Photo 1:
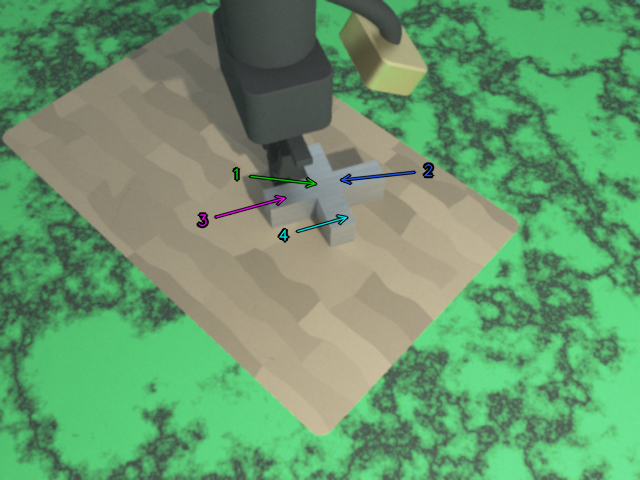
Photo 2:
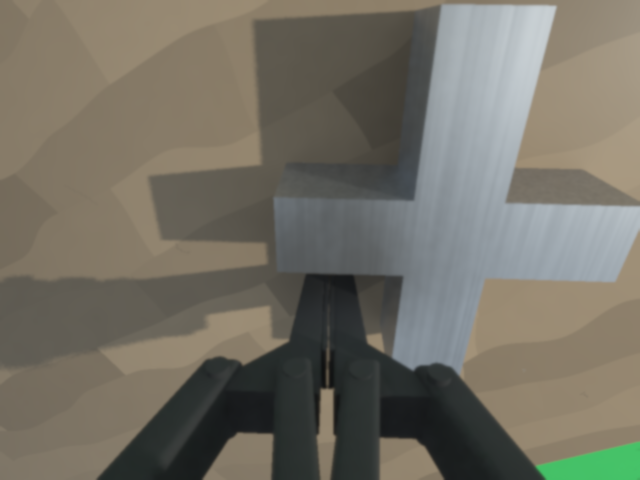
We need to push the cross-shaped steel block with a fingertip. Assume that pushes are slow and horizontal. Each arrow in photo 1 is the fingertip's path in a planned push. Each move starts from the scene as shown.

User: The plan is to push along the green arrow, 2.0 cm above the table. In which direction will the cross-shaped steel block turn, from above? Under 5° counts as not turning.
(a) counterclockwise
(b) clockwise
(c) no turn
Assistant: c

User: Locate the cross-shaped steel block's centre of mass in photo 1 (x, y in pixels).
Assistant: [324, 194]

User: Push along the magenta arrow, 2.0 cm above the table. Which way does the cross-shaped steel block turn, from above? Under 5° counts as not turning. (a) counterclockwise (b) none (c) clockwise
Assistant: b
